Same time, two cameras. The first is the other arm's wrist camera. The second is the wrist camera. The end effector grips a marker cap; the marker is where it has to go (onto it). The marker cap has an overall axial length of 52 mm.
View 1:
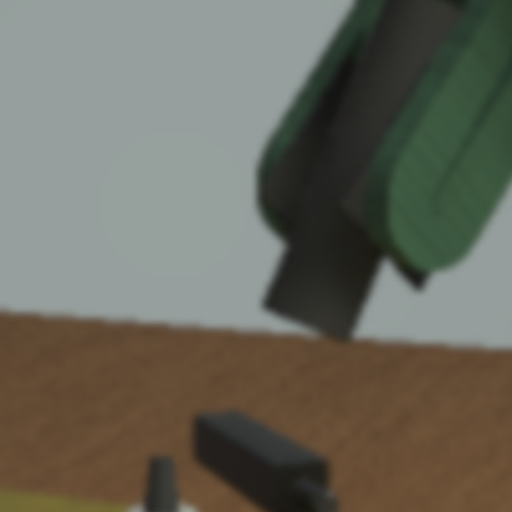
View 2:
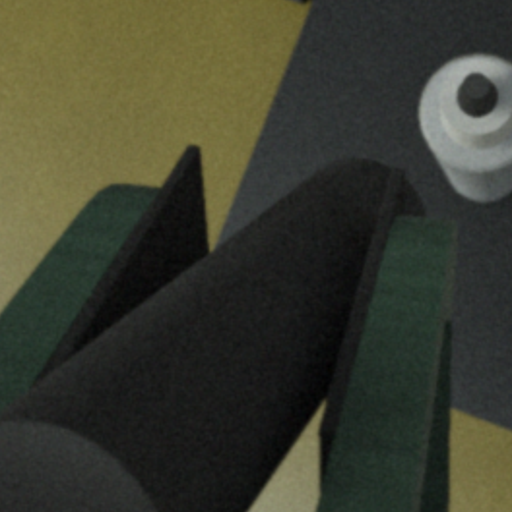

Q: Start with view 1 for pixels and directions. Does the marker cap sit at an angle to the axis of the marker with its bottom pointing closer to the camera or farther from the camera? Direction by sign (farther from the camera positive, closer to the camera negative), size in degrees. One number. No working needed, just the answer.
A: -8

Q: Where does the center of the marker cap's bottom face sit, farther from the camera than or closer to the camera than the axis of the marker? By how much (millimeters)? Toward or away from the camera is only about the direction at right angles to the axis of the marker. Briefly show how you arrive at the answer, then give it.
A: Bottom at (304, 326), marker at (161, 457)
Gap along the axis ≈ 19.1 mm
Pushed straight on, it lands at (303, 449)
Its miss has a component of 8.8 px farther from the camera
Scale that way ≈ 1.79 px/mm
Offset = 8.8 / 1.79 = 4.9 mm
Answer: Farther, 4.9 mm

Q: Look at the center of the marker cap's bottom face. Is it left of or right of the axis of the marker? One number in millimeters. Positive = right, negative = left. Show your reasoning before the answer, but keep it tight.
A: Bottom at (304, 326), marker at (161, 457)
Gap along the axis ≈ 19.1 mm
Pushed straight on, it lands at (303, 449)
Its miss has a component of 142.0 px right
Scale that way ≈ 6.66 px/mm
Offset = 142.0 / 6.66 = 21.3 mm
Answer: +21.3

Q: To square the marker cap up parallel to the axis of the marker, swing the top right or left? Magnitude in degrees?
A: Left, 22°
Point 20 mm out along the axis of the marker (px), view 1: (160, 326)
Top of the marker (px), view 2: (475, 85)
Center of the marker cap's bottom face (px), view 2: (361, 224)
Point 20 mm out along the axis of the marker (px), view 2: (471, 51)
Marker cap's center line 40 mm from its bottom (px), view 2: (164, 429)
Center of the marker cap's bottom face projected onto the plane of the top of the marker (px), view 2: (383, 229)

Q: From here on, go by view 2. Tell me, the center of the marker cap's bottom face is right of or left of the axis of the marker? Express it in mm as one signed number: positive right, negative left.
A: -11.8

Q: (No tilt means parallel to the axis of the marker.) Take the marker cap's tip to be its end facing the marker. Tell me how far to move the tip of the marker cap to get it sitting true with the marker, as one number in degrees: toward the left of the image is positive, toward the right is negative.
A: 10°

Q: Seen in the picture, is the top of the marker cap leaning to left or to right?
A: left
